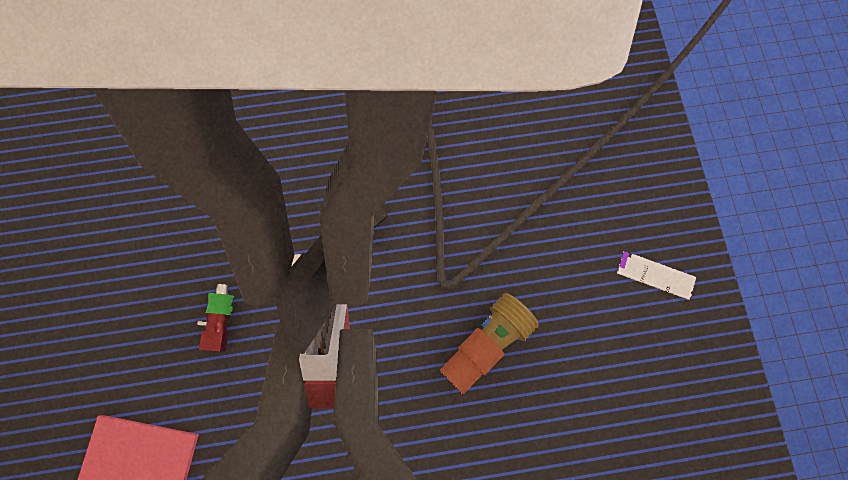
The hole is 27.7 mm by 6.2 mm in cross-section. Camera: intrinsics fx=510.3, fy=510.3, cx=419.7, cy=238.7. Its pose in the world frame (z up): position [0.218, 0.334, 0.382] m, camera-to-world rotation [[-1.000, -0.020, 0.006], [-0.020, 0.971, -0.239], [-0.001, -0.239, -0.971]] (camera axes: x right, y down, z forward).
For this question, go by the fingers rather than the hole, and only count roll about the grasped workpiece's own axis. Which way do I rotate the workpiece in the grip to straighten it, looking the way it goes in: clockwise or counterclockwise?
counterclockwise
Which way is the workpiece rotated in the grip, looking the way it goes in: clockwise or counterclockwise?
clockwise
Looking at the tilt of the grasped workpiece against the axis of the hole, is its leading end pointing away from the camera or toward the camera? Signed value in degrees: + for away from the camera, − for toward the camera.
0
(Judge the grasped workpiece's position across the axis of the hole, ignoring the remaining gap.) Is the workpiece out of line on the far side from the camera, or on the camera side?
On the camera side, 1.6 mm.
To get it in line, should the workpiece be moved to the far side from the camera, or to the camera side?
To the far side from the camera, 1.6 mm.
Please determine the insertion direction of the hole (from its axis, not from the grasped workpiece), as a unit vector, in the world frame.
[0.00, 0.62, -0.78]
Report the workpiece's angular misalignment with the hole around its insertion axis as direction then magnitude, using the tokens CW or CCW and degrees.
CW 19
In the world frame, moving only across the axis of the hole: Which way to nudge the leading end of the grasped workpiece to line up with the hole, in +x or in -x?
-x
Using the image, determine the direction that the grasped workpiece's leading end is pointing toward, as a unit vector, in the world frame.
[0.00, 0.62, -0.78]
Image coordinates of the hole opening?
(323, 317)
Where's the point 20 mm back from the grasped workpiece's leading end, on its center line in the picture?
(309, 264)
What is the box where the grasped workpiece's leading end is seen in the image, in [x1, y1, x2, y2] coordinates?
[285, 285, 346, 355]
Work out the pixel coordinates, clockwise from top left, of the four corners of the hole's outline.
(320, 285), (339, 285), (328, 354), (305, 354)
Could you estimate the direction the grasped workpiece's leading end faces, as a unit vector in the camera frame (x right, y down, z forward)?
[-0.01, 0.79, 0.61]
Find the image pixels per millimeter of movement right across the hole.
3.5
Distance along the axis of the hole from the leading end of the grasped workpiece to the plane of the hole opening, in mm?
2.0 mm
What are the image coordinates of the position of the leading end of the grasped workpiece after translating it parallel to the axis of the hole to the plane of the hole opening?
(318, 322)
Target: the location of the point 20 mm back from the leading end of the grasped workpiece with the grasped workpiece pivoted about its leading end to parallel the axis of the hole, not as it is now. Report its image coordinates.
(309, 264)
